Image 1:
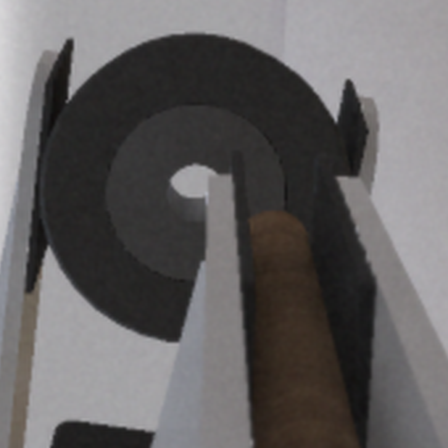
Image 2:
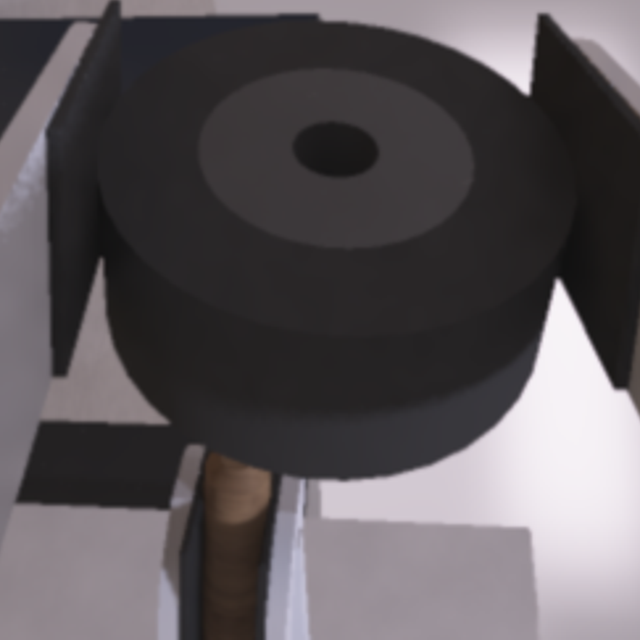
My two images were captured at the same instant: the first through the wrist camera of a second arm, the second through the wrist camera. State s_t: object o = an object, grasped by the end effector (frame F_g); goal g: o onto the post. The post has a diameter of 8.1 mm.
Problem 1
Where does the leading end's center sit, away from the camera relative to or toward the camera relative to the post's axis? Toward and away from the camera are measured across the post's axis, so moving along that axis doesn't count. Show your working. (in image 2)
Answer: Image 2: leading end at (323, 290), post at (238, 456)
Image 1: leading end at (196, 193), post at (272, 237)
Let g be the gap along the axis, d the offset away from image 2's camera, and s the offset to the right in image 2
s ≈ 8.7 mm
In image 2 it looks 16.4 mm out along the axis: 0.69 g + 0.72 d - 0.03 s = 16.4
In image 1 it looks 7.9 mm out along the axis: 0.37 g + 0.9 d + 0.25 s = 7.9
Solving: g = 30.7 mm, d = -6.2 mm
Answer: toward

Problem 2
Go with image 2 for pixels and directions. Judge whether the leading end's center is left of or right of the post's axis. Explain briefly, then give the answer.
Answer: Leading end at (323, 290), post at (238, 456)
Gap along the axis ≈ 30.1 mm
Pushed straight on, it lands at (308, 499)
Its miss has a component of 72.5 px right
Scale that way ≈ 8.35 px/mm
Offset = 72.5 / 8.35 = 8.7 mm
Answer: right

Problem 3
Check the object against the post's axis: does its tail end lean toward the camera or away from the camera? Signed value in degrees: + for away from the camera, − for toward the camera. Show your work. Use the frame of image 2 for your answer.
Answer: If it were straight, the object would be seen about 52° from end-on
It's seen about 43° from end-on
Its tail end leans 52 - 43 = 9° toward the camera, so its leading end points away from the camera
Answer: -9

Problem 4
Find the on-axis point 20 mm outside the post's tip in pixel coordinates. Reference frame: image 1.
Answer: (263, 183)

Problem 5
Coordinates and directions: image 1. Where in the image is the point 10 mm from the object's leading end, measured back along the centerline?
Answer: (195, 182)

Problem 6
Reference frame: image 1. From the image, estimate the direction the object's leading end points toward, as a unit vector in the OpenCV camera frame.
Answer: [0.04, 0.11, -0.99]

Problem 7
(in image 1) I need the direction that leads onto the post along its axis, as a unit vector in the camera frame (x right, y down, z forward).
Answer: [0.02, 0.26, -0.97]

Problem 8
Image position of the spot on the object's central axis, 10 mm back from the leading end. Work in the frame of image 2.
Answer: (329, 220)

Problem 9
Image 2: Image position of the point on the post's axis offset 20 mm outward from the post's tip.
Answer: (242, 325)

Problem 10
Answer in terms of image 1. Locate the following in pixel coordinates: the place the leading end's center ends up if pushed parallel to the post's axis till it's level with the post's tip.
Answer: (193, 276)
